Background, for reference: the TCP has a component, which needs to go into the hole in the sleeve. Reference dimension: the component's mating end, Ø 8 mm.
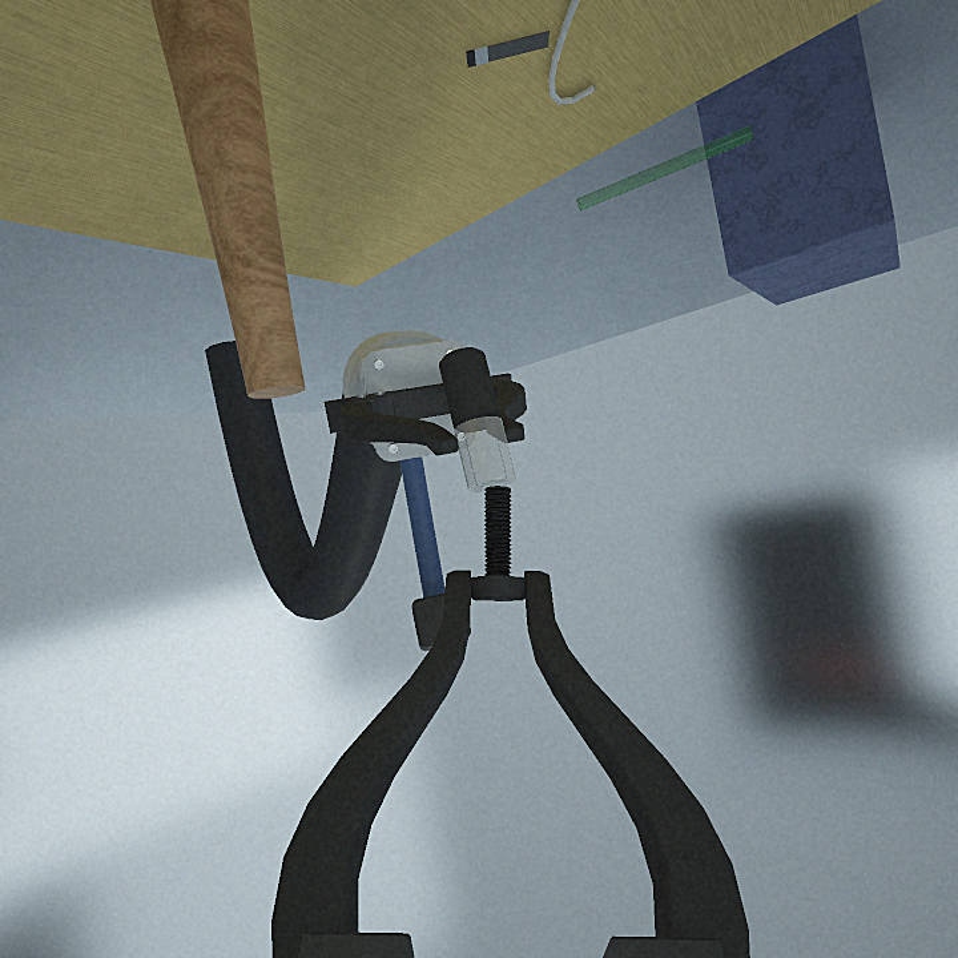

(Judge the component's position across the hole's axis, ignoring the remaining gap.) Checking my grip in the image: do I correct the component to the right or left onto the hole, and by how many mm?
Left, 1 mm
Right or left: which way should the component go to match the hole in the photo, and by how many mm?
Left, 1 mm
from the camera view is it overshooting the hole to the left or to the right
to the right
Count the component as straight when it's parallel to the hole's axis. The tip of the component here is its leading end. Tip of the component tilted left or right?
Right
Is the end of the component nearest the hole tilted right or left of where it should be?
right
